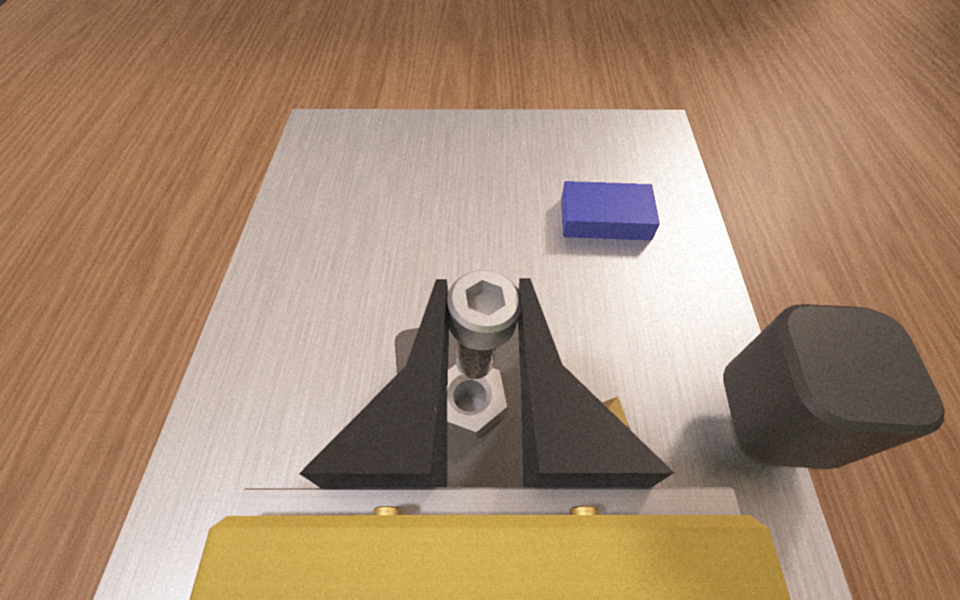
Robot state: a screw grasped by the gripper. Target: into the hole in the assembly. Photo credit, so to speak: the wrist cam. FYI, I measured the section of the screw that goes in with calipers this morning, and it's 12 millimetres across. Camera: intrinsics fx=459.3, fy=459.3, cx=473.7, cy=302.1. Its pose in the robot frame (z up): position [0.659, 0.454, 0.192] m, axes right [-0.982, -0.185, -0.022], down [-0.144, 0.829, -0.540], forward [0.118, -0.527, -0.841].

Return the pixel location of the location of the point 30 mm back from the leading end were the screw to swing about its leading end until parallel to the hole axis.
(472, 312)
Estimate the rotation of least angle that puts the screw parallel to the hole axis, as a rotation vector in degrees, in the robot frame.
[-1, 5, 0]
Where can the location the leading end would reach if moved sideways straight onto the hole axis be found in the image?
(467, 362)
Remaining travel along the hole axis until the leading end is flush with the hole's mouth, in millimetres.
26 mm
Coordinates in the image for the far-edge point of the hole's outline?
(468, 377)
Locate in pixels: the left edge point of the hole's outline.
(452, 394)
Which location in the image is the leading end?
(474, 362)
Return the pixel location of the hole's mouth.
(469, 393)
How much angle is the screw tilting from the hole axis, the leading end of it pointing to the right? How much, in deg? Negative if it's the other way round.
-5
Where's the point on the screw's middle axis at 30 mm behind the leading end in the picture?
(482, 312)
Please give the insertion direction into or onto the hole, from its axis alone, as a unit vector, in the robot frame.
[0.00, 0.00, -1.00]
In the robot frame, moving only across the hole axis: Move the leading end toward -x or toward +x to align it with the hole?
+x
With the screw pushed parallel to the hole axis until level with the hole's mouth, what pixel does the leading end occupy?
(476, 393)
